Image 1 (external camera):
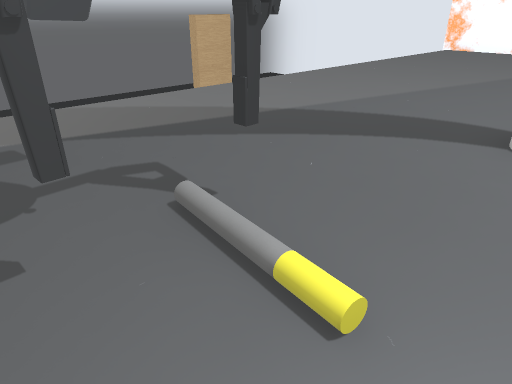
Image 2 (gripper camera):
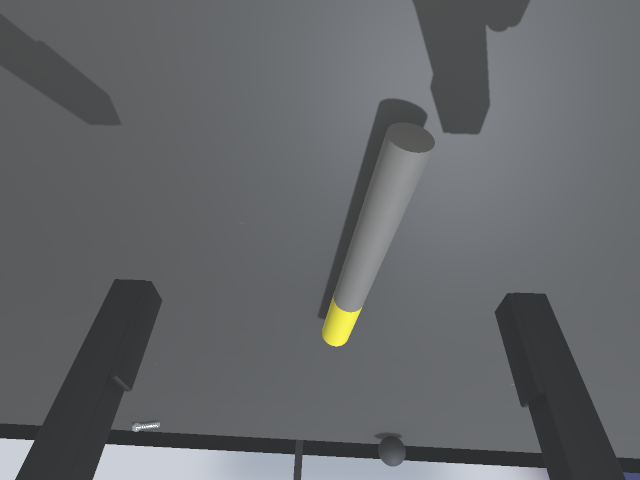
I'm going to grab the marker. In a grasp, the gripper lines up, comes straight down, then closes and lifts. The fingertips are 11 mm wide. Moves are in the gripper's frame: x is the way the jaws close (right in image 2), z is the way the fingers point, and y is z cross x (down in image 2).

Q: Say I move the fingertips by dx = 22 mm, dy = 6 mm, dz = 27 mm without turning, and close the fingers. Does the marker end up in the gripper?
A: No.

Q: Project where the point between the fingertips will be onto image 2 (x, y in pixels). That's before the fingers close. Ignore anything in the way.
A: (391, 242)

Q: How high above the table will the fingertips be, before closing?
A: 26 mm

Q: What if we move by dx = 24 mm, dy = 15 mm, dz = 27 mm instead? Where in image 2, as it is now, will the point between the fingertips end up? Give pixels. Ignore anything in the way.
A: (392, 257)

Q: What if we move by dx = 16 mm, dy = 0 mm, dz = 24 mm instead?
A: (375, 237)

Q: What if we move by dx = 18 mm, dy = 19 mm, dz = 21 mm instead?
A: (375, 276)

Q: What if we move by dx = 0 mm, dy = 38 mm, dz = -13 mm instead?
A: (324, 383)

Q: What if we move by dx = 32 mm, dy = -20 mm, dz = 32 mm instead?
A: (432, 176)

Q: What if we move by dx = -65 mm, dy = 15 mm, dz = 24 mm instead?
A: (152, 257)
